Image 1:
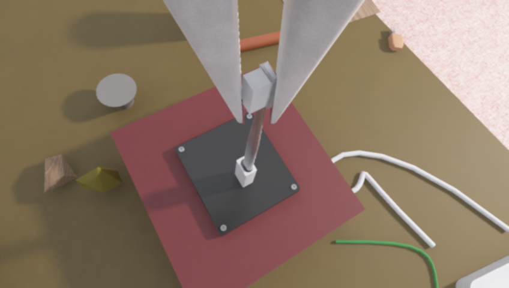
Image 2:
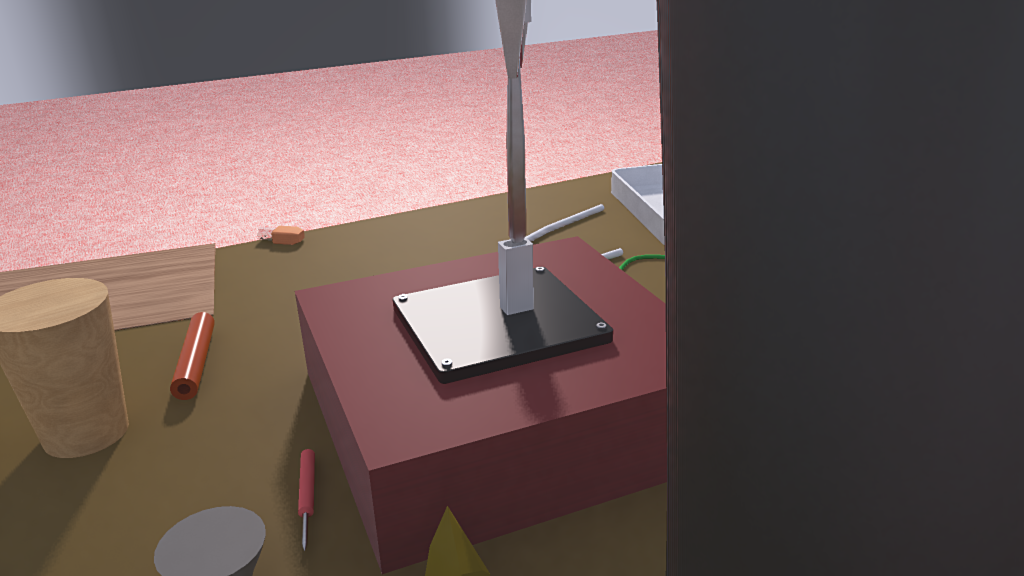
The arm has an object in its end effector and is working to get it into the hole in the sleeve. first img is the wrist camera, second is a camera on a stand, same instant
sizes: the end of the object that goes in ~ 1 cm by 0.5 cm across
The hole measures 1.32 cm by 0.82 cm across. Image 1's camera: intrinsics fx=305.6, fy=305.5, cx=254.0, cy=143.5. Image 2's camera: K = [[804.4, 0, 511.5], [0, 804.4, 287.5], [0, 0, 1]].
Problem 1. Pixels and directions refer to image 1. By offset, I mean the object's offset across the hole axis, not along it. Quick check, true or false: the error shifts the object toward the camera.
True

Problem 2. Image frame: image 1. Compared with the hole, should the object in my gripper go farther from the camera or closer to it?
It should go farther from the camera.

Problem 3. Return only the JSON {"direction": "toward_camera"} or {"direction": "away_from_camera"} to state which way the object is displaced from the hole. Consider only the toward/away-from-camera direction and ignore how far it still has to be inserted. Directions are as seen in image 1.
{"direction": "toward_camera"}

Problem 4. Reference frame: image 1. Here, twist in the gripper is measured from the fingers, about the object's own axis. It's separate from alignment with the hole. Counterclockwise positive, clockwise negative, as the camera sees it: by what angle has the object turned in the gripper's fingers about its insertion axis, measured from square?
31°

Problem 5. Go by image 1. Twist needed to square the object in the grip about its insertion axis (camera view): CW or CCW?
CW
